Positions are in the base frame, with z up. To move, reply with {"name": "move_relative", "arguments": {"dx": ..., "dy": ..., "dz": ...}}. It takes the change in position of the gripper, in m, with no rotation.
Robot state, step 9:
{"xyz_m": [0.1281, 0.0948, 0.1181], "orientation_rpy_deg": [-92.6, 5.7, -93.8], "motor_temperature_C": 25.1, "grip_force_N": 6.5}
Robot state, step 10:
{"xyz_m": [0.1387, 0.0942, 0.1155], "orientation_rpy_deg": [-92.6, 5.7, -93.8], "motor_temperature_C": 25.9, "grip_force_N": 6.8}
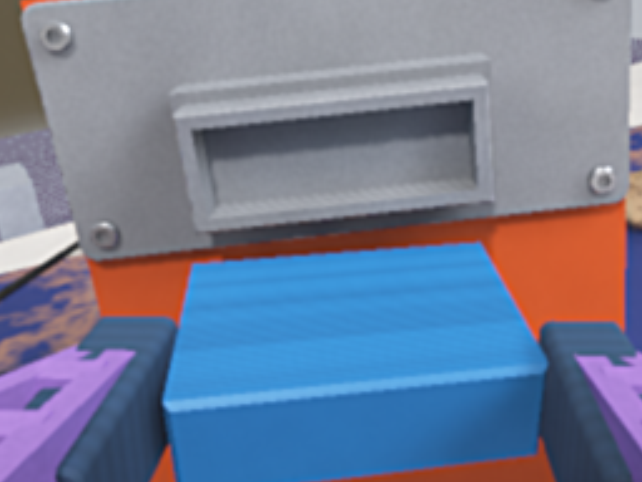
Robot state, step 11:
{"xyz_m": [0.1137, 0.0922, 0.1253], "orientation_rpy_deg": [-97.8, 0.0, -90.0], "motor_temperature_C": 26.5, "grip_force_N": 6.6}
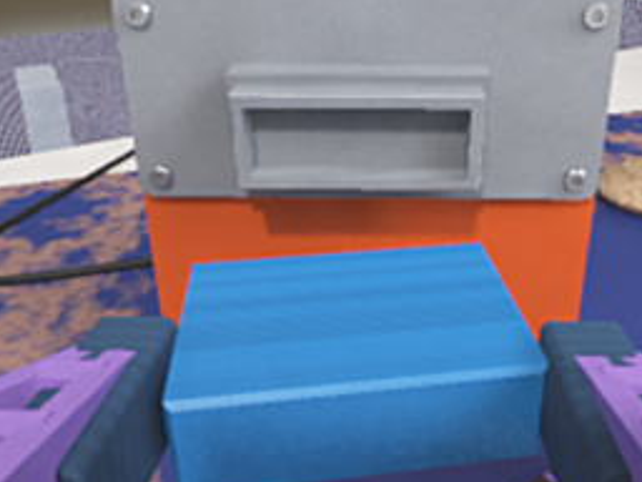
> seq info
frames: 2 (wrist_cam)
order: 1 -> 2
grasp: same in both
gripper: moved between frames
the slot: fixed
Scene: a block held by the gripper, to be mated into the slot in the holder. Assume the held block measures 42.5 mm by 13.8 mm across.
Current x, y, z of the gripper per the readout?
[0.1137, 0.0922, 0.1253]
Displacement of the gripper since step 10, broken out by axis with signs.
[-0.0250, -0.0020, 0.0098]
